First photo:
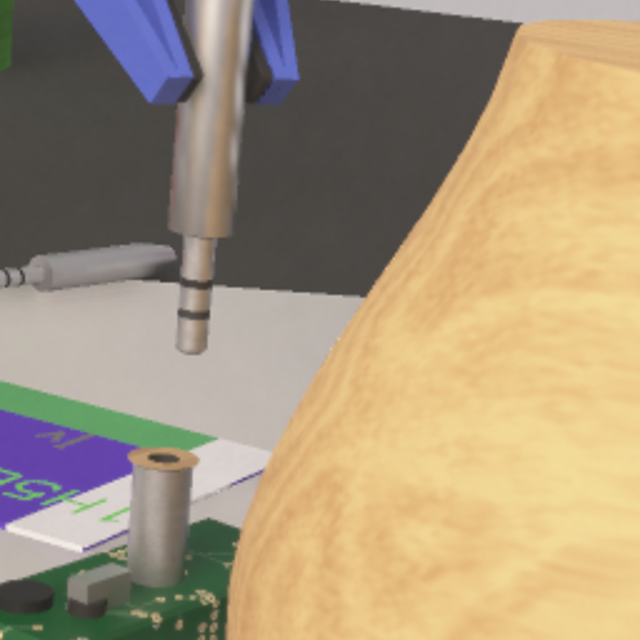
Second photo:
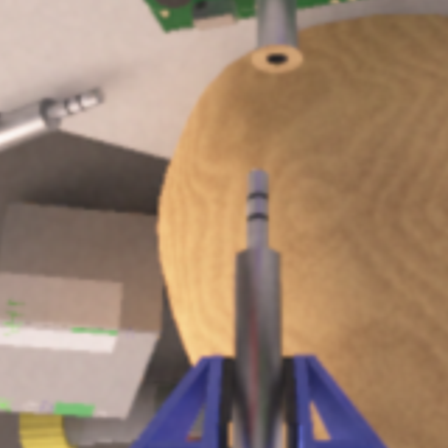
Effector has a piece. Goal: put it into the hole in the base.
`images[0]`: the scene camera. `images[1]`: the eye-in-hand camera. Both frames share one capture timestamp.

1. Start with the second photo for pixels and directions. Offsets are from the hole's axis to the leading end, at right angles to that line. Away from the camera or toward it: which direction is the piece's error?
Away from the camera.
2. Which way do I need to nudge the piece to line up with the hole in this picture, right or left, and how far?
Right, 3.1 mm
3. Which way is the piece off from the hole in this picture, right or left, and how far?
Left, 3.1 mm
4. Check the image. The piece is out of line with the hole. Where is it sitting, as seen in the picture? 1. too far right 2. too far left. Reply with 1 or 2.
2
